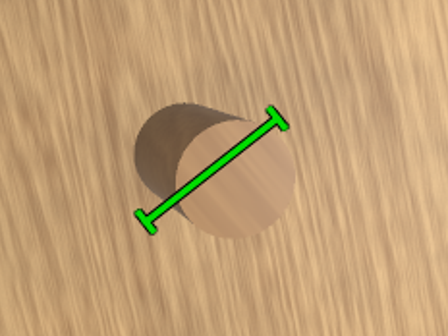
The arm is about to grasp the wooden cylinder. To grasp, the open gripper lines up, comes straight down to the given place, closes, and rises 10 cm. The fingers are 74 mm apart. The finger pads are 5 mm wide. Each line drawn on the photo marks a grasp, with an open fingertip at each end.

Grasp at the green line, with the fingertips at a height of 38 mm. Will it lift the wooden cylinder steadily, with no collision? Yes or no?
Yes
